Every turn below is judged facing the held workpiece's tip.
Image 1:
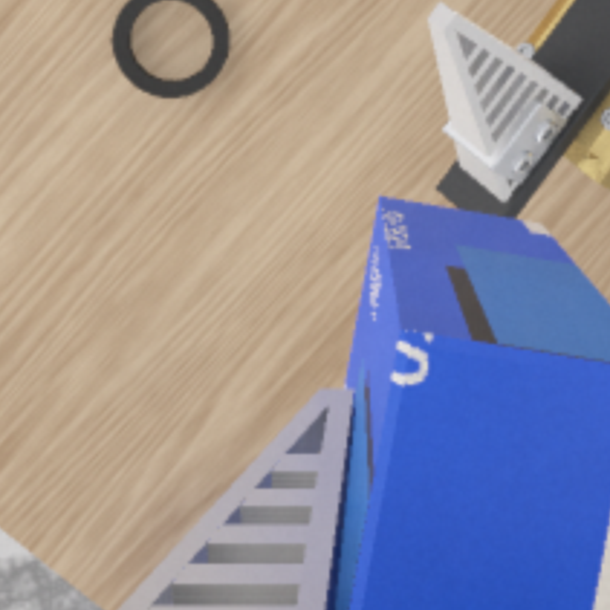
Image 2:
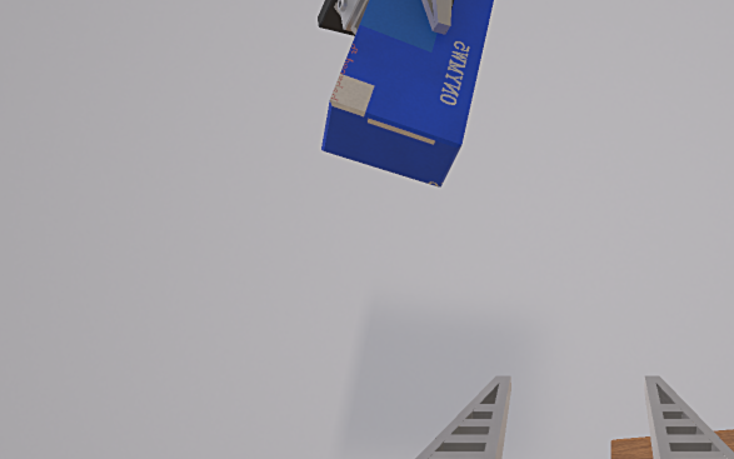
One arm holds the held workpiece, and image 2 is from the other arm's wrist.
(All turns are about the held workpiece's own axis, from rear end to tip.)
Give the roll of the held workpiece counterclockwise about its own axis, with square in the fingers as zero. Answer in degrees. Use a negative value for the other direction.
10

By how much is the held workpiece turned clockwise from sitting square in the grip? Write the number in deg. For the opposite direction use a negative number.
-10
